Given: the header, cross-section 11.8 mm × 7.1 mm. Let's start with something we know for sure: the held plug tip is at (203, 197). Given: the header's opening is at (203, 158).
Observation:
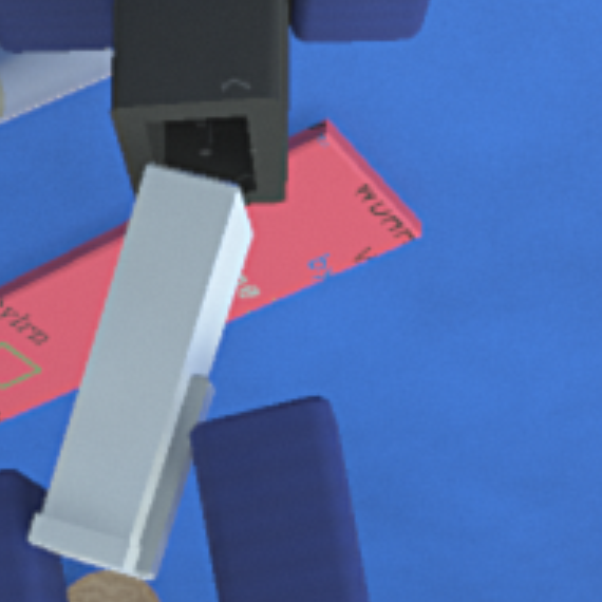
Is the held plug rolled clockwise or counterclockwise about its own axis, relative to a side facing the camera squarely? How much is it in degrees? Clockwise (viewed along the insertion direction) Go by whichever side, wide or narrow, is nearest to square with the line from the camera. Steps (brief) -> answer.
Across its tip, its midline runs from (159, 186) to (247, 207)
Square to the camera, that would run from (159, 183) to (247, 210)
So it's rolled about 11° counterclockwise
=> Counterclockwise, 11°
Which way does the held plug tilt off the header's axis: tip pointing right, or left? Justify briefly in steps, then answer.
Tip at (203, 197)
20 mm back along its center line: (121, 464)
If it were straight, that would be at (196, 466)
The difference has a component of 76.1 px left
At about 13.69 px/mm, that's 76.1 / 13.69 = 5.6 mm
Its tail end leans asin(5.6 / 20) = 16° that way, so its tip points right
=> Right
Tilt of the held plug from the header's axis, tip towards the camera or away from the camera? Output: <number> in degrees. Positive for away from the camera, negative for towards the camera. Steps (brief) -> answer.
If it were straight, the held plug would be seen about 65° from end-on
It's seen about 76° from end-on
Its tail end leans 76 - 65 = 11° away from the camera, so its tip points towards the camera
=> -11
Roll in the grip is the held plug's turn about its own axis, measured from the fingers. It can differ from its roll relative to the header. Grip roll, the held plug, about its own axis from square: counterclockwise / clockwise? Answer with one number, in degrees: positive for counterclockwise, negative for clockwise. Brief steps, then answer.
Across its tip, its midline runs from (159, 186) to (247, 207)
Square in the fingers, that would run from (159, 186) to (246, 207)
So it's rolled about 2° clockwise
=> -2
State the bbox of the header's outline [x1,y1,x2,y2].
[144, 115, 257, 197]
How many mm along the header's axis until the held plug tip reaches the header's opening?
2.9 mm
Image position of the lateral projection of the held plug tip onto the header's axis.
(202, 196)
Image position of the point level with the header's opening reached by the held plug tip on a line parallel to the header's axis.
(204, 158)
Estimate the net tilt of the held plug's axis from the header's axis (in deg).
19°
